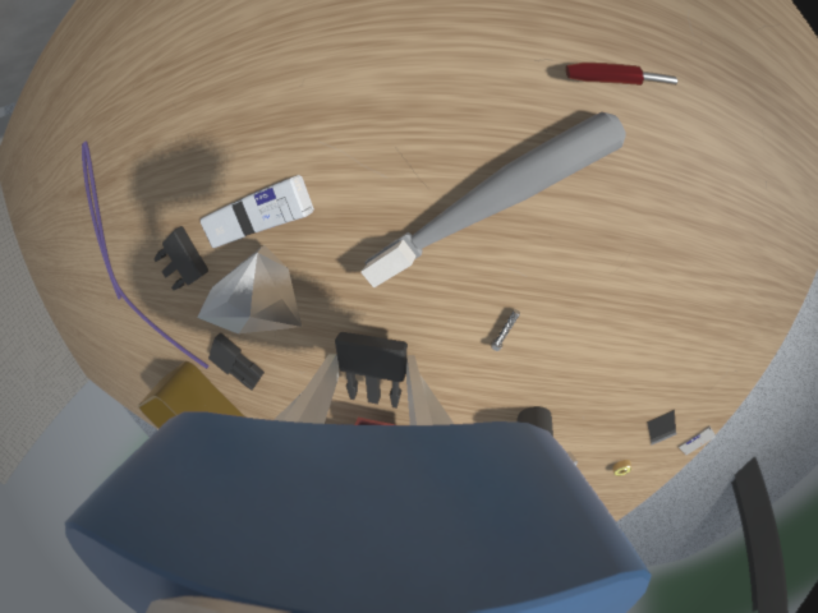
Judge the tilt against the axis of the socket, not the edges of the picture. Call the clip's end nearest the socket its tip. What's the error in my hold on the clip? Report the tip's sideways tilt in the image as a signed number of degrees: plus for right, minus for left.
-2.3°

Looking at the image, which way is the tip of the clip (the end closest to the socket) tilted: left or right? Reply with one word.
left

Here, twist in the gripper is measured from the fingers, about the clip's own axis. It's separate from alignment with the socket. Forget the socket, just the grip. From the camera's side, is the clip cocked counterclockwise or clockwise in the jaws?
clockwise

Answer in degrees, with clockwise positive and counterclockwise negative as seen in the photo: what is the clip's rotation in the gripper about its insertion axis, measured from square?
+13.2°

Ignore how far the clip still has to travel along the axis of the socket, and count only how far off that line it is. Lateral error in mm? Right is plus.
-3 mm

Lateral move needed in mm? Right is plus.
3 mm

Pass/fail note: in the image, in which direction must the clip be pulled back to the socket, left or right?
Right

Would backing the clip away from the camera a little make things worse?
Yes

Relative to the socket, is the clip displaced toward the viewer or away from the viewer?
Away from the viewer

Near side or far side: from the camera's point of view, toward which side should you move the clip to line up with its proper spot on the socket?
Near side
